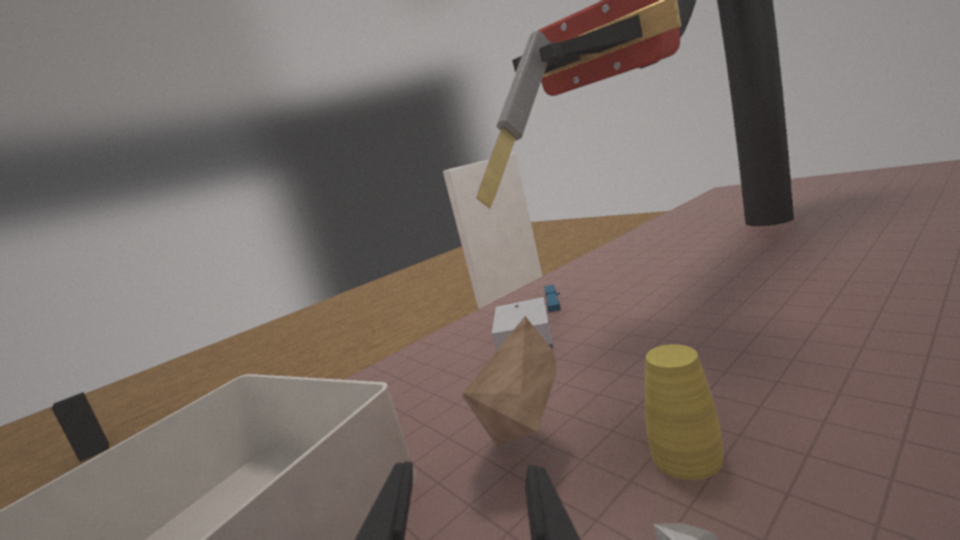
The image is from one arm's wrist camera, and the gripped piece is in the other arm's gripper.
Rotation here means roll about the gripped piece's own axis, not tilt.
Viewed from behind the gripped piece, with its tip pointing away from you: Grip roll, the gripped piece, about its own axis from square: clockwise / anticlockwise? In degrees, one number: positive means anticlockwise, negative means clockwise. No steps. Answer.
-12

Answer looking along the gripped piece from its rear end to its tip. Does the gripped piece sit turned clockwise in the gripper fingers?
Yes

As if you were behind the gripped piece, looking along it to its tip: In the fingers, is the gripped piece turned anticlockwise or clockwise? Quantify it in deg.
Clockwise, 12°

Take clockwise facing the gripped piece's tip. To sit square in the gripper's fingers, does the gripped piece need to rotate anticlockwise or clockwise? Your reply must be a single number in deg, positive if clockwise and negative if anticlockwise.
12
